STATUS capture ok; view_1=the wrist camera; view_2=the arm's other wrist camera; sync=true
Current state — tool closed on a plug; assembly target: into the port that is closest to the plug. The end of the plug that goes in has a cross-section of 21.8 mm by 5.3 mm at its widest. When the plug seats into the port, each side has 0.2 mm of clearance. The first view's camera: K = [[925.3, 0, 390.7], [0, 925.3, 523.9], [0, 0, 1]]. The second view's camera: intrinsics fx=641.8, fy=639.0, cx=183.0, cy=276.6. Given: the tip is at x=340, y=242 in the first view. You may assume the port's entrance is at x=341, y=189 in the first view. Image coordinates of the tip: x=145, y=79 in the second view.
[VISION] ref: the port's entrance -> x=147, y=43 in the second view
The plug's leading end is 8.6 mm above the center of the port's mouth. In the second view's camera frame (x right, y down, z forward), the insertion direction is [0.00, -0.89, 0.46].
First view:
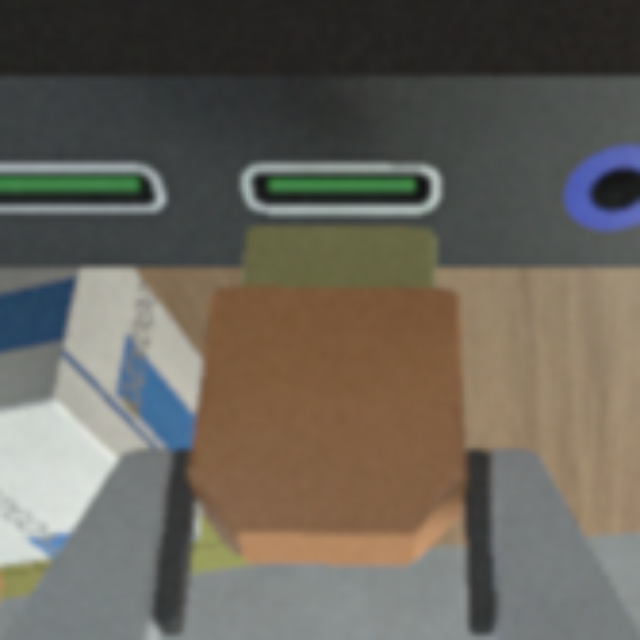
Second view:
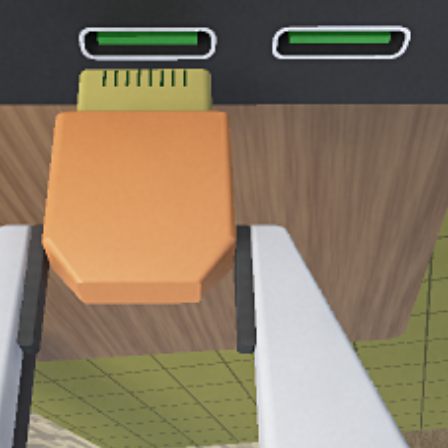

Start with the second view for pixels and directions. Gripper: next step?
It's lined up and straight, so guide it straight in.

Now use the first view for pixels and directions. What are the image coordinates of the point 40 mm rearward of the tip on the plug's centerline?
x=327, y=547

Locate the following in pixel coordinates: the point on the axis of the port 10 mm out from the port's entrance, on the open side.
x=339, y=250

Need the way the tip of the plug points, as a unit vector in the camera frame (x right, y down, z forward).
[0.01, -0.89, 0.47]

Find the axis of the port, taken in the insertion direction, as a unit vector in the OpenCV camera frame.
[0.00, -0.89, 0.46]

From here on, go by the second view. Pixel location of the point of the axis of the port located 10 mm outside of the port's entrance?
x=146, y=86

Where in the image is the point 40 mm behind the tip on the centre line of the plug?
x=139, y=291

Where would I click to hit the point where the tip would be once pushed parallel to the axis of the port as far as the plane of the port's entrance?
x=147, y=43

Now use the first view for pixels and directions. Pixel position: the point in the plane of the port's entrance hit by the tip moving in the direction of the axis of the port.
x=342, y=189

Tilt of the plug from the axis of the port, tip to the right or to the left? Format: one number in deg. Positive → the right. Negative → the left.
0.2

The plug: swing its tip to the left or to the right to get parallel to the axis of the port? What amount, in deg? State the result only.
left, 0.2°

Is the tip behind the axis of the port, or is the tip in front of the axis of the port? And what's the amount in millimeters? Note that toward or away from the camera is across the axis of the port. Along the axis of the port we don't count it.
0.0 mm
